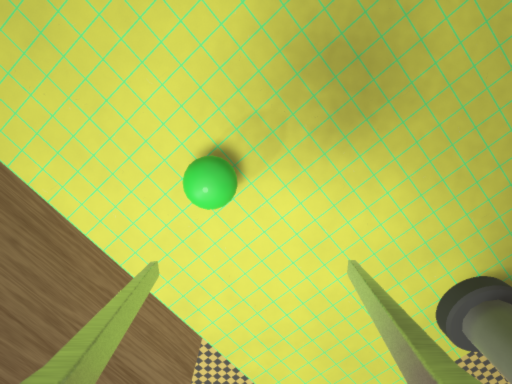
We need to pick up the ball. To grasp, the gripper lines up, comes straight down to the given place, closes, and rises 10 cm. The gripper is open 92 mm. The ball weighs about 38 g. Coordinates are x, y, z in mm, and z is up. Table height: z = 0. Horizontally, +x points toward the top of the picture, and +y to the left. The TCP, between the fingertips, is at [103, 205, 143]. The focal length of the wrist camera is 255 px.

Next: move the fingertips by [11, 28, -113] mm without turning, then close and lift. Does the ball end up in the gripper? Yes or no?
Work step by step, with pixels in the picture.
Open fingertips: [172, 187] and [274, 186]
Their height above the table: 30 mm
Way in: clear.
The fingers overlap it by 19 mm from their tips.
Width at the pads: 47 mm
Once gripped, the pads press on it about 10° from head-on.
Weight: about 38 g
Center of mass: [210, 182], 3 mm horizontally from the middle of where it's gripped
The pads can hold that.
Answer: Yes
